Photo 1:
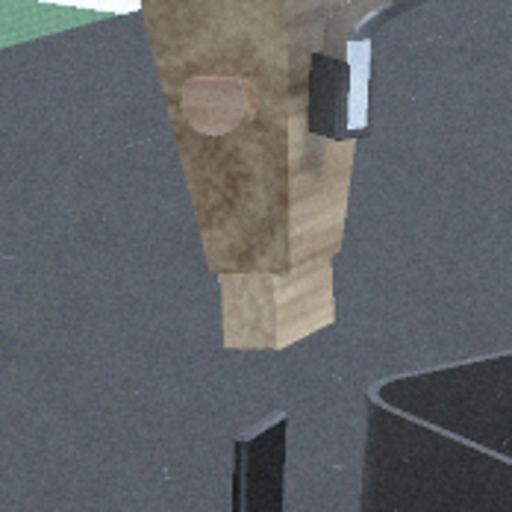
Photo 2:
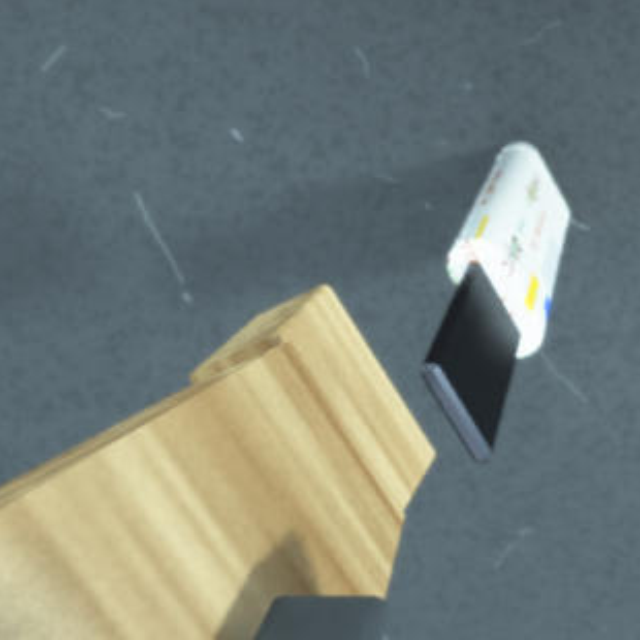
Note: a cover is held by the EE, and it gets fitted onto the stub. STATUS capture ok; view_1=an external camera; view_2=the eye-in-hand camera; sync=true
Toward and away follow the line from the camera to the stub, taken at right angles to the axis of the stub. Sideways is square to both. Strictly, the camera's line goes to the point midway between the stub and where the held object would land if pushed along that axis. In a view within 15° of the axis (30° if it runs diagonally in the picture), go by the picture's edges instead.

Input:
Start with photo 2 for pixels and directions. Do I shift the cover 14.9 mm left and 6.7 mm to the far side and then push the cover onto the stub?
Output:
No. That move goes the wrong way. Swing the cover's tail end 7° right and 4° to the near side, pivoting on its leading end. Twist it 2° clockwise, as seen from its tail end. Shift the cover 14.9 mm right and 6.7 mm to the far side. Then slide it straight on.
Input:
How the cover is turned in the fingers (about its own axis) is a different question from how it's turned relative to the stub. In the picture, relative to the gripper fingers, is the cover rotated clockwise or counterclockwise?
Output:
It's rotated counterclockwise.
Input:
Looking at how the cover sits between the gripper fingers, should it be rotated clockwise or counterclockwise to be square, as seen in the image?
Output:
Clockwise
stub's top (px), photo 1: (261, 423)
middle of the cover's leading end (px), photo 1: (280, 335)
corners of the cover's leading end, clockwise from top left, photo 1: (222, 348), (280, 319), (335, 321), (279, 351)
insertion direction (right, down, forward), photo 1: [-0.04, 0.95, 0.31]
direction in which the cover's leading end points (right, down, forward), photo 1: [0.05, 0.98, 0.21]
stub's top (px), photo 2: (455, 416)
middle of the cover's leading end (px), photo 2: (347, 386)
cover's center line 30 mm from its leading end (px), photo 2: (207, 555)
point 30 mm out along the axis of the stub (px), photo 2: (402, 570)
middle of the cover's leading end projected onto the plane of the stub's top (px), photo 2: (374, 339)
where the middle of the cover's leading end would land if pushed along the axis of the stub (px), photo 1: (277, 395)
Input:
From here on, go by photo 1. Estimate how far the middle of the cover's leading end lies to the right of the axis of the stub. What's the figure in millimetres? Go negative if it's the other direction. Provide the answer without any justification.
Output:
2.9
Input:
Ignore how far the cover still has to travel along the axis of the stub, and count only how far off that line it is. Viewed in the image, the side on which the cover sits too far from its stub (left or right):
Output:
Right
